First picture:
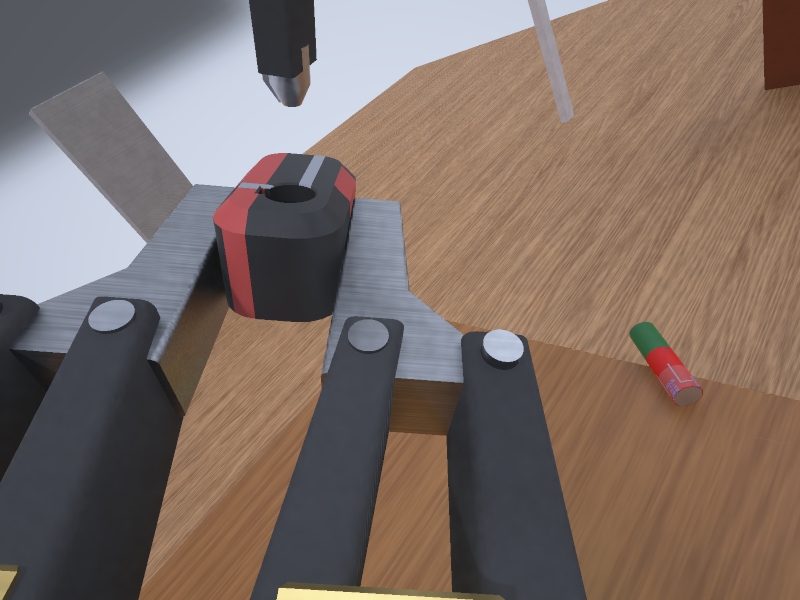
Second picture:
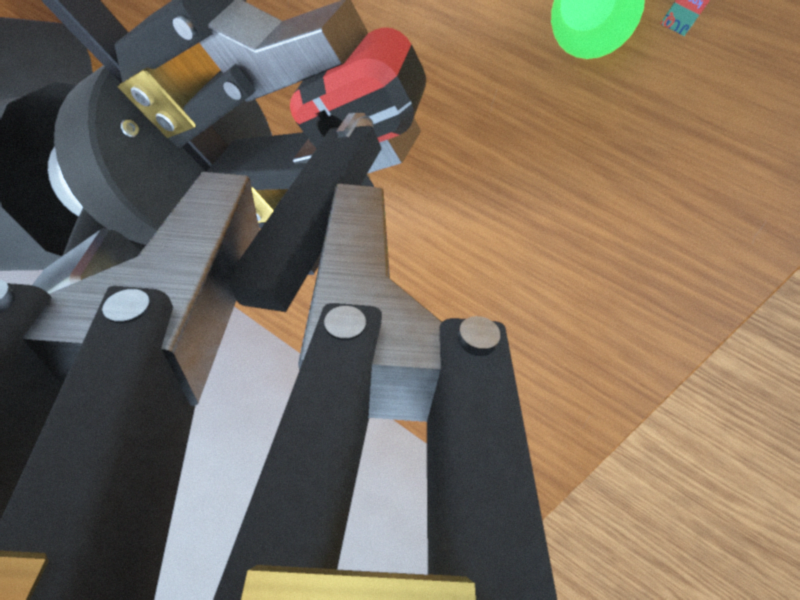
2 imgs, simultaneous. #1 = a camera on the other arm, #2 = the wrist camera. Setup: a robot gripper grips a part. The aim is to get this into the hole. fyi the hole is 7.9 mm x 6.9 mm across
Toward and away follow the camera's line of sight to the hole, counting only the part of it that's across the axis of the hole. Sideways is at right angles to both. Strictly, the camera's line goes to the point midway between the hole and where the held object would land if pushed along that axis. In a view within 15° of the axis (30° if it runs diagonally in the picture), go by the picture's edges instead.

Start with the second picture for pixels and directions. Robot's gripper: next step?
Tilt the part's rear end 5° to the right and 7° nearer to the camera, pivoting on its leading end. Turn it 11° anticlockwise, as seen from its rear end. Shift the part 5.5 mm to the left and 13.1 mm further from the camera. Then push it straight in.

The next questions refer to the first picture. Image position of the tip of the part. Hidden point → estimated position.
(292, 103)

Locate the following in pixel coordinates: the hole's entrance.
(290, 192)

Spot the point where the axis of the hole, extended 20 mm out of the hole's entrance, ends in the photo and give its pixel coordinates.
(281, 28)

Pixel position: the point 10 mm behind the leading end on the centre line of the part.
(285, 30)

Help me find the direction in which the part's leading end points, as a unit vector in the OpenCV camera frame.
[-0.07, 0.72, 0.69]

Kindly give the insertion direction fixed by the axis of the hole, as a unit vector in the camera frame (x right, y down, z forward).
[-0.08, 0.82, 0.57]

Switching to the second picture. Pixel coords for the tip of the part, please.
(366, 122)

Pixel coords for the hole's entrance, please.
(332, 129)

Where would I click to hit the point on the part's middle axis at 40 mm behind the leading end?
(264, 281)

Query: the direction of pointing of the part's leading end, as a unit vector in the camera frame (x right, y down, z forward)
[0.35, -0.80, 0.49]

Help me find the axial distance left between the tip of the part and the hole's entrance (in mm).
8.6 mm

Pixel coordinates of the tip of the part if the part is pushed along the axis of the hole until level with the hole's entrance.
(377, 98)

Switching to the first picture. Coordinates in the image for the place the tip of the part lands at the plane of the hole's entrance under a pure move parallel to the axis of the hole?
(294, 158)

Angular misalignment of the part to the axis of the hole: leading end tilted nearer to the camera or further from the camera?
further

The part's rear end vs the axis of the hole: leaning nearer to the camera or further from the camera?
nearer

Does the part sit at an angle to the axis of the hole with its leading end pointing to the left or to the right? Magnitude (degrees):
right, 2°

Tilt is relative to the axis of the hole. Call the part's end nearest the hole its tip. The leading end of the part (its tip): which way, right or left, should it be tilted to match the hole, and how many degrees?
Left, 2°
